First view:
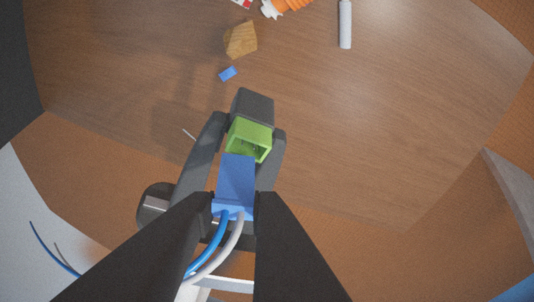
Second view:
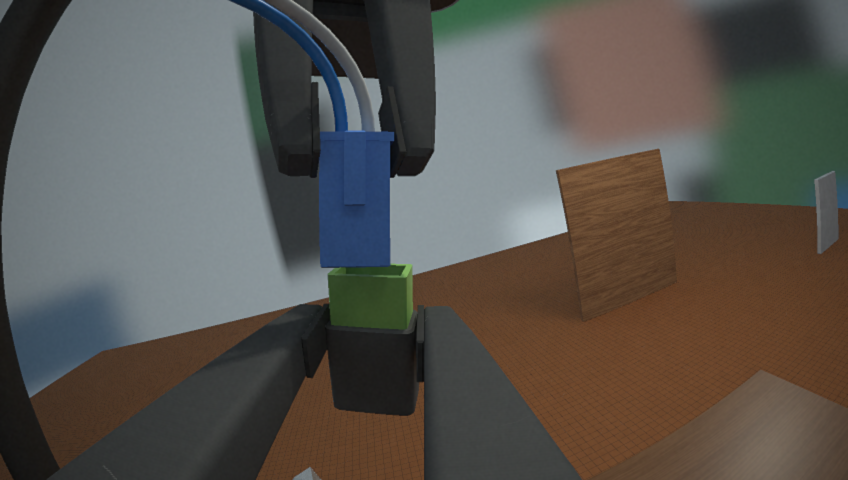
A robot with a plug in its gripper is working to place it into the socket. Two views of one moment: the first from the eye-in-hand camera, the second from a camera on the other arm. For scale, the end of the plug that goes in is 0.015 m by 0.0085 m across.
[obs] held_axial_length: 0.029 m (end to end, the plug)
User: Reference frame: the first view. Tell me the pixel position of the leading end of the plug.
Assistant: x=237, y=161
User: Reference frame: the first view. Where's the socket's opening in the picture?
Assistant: x=247, y=149
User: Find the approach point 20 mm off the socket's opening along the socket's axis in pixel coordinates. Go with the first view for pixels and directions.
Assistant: x=244, y=185
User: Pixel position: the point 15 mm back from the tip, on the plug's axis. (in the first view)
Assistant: x=235, y=185
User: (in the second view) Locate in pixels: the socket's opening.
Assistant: x=371, y=269
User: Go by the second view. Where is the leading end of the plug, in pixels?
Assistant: x=355, y=264
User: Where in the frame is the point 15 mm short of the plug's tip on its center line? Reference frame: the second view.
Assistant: x=354, y=197
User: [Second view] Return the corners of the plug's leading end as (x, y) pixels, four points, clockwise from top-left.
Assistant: x=323, y=262, x=387, y=261, x=390, y=266, x=320, y=268
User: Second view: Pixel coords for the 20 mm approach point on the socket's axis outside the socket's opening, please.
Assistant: x=369, y=185
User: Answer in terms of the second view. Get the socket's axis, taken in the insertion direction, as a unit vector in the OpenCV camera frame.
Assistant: [0.00, 0.98, 0.19]
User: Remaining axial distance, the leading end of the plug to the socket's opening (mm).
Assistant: 3 mm
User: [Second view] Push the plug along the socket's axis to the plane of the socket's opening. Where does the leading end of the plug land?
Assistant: x=355, y=276
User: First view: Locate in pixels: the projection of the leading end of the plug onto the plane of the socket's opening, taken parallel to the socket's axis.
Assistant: x=238, y=156
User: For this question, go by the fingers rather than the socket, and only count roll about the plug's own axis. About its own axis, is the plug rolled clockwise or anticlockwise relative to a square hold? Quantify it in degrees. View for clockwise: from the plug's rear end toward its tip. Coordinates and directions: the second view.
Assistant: 10.7° clockwise
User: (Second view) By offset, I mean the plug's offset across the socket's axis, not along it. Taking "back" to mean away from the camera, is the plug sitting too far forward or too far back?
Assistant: too far forward
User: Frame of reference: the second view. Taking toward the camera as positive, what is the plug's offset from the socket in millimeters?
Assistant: 6 mm
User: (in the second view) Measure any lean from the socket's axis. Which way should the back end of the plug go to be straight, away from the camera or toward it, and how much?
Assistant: Toward the camera, 6.4 degrees.
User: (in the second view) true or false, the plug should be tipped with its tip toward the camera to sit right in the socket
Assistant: false
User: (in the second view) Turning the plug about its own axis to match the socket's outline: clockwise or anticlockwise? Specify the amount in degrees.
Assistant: 15.8° clockwise
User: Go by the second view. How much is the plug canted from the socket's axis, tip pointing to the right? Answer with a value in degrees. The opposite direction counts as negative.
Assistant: -0.9
